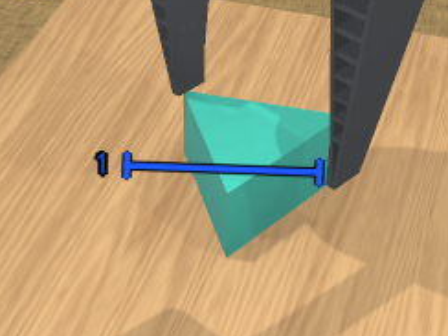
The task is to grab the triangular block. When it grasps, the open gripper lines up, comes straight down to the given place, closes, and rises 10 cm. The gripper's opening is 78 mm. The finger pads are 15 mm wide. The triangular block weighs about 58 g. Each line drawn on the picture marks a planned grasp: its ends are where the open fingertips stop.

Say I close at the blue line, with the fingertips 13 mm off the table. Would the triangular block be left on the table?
Yes
